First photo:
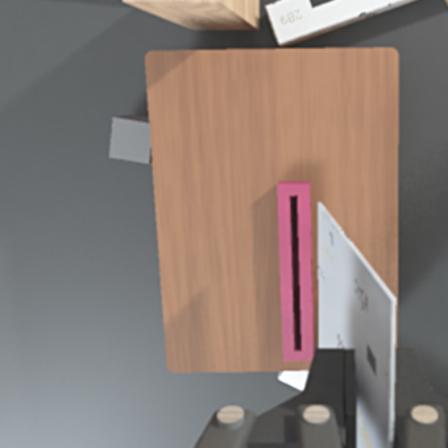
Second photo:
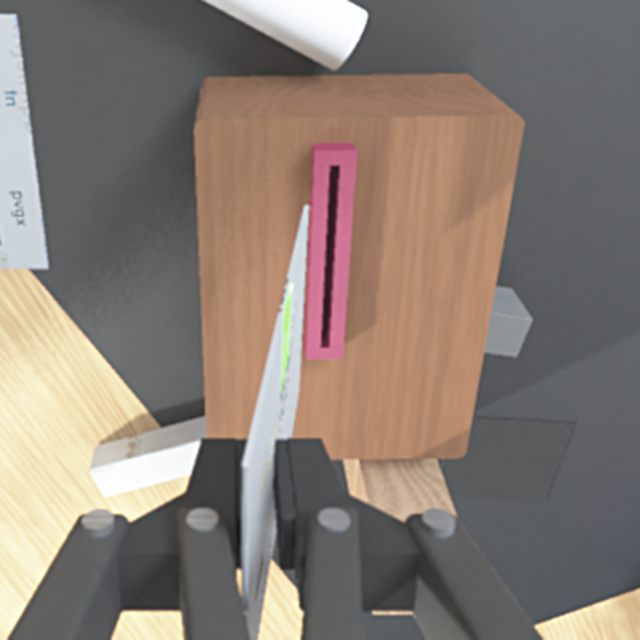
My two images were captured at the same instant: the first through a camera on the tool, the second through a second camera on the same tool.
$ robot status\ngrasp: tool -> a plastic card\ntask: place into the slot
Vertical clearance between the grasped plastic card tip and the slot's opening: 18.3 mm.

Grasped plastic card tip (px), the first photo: (319, 286)
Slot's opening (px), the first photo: (295, 275)
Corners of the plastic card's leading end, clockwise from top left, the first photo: (317, 206), (320, 206), (321, 362), (319, 363)
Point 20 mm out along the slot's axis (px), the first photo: (290, 294)
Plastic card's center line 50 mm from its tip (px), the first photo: (350, 356)
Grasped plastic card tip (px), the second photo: (301, 303)
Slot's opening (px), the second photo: (329, 262)
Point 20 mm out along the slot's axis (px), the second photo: (339, 300)
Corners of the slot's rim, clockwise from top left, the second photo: (329, 165), (340, 165), (329, 347), (320, 347)
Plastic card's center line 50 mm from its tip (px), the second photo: (276, 438)
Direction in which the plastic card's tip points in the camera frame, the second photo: [0.18, -0.45, 0.87]
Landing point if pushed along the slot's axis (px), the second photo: (296, 269)
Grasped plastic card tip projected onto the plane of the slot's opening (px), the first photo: (321, 269)
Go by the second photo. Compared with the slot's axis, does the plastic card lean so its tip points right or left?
Right
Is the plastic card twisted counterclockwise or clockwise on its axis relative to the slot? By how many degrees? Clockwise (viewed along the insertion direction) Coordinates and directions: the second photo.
Clockwise, 1°
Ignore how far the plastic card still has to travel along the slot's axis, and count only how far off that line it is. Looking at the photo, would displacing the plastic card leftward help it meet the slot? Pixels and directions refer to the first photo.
Yes
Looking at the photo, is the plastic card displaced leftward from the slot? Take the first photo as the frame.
No
